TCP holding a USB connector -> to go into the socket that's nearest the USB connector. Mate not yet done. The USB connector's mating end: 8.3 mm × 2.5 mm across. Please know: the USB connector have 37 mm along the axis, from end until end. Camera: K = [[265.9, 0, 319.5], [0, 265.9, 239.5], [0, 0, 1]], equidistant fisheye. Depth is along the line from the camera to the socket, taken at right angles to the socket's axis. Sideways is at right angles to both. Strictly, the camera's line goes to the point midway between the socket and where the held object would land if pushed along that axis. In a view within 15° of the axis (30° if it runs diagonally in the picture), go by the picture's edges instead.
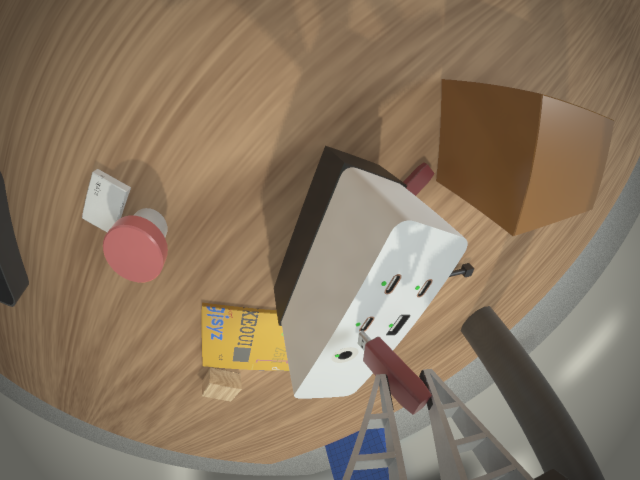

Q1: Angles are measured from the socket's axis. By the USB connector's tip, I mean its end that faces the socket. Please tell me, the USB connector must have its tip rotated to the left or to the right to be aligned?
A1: To the right.
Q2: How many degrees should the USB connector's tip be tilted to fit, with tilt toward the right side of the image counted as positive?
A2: 16.1°
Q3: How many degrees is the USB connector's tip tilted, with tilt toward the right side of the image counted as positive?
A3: -16.1°
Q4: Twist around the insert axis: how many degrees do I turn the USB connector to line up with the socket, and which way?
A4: 21.9°, clockwise
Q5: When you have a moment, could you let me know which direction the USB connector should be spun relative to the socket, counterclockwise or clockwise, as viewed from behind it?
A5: Clockwise
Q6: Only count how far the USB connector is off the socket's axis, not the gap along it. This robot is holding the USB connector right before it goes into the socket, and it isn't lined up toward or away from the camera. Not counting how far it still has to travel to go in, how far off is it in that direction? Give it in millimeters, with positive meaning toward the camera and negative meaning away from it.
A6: -1.9 mm
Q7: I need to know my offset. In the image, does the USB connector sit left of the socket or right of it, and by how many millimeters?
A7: Left of it, 4.3 mm
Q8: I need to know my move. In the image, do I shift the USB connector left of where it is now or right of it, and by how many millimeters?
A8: Right of it, 4.3 mm
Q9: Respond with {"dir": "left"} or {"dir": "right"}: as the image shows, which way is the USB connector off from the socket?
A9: {"dir": "left"}
